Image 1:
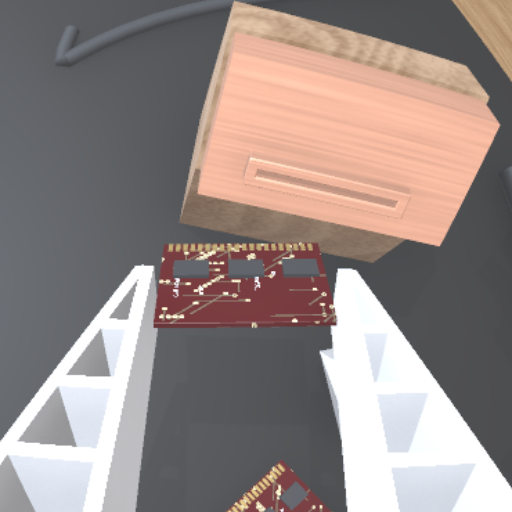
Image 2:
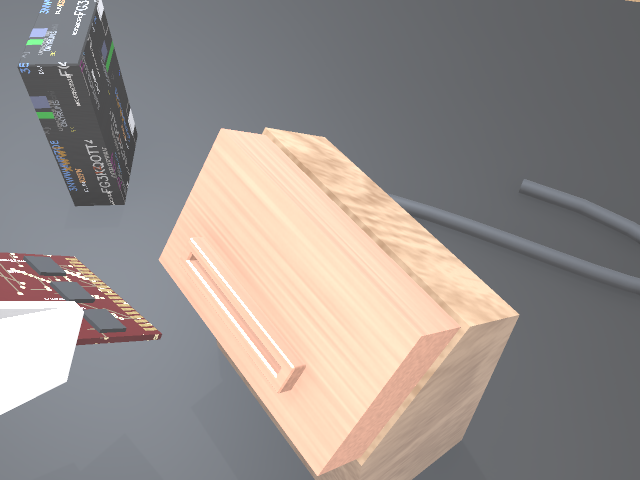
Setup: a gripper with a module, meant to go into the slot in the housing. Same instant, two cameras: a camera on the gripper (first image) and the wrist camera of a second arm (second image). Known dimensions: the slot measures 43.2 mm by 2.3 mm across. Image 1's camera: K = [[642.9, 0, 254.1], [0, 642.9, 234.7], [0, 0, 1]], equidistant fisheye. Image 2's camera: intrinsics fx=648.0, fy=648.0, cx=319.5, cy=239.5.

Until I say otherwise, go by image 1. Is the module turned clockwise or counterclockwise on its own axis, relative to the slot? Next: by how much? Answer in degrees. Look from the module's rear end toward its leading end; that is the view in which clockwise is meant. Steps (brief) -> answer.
Across its leading end, its midline runs from [165, 246] to [316, 245]
Matched to the slot, that would run from [166, 231] to [313, 259]
So it's rolled about 13° counterclockwise
So: Counterclockwise, 13°

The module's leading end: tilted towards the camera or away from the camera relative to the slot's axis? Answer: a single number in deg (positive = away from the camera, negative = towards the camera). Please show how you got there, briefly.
If it were straight, the module would be seen about 38° from end-on
It's seen about 31° from end-on
Its rear end leans 38 - 31 = 7° towards the camera, so its leading end points away from the camera
So: 7

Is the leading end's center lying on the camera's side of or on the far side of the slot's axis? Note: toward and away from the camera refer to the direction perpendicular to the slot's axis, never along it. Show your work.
Image 1: leading end at [241, 245], slot at [328, 190]
Image 2: leading end at [115, 295], slot at [230, 310]
Let g be the gap along the axis, d the offset away from image 1's camera, and s the offset to the right in image 1
s ≈ -25.9 mm
In image 1 it looks 11.0 mm out along the axis: 0.55 g + 0.83 d + 0.1 s = 11.0
In image 2 it looks -7.9 mm across the axis (down is positive): 0.88 d + 0.48 s = -7.9
Solving: g = 16.9 mm, d = 5.1 mm
So: Far side

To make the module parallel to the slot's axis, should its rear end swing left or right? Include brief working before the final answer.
Leading end at [241, 245]
30 mm back along its center line: [245, 310]
If it were straight, that would be at [238, 322]
The difference has a component of 7.6 px right
At about 4.19 px/mm, that's 7.6 / 4.19 = 1.8 mm
Its rear end leans asin(1.8 / 30) = 3° that way, so its leading end points left
So: Left
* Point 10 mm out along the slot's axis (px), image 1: [332, 209]
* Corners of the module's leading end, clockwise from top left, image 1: [165, 243], [316, 242], [316, 247], [165, 248]
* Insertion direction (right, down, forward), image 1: [0.00, -0.60, 0.80]
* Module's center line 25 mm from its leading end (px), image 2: [25, 295]
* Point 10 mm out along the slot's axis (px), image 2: [200, 314]
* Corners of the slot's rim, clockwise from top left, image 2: [190, 254], [280, 368], [275, 375], [187, 260]
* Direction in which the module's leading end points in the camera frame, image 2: [0.58, 0.07, 0.81]
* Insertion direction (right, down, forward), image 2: [0.65, -0.01, 0.76]
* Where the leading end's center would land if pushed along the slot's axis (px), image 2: [169, 290]
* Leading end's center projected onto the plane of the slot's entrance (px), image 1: [242, 210]
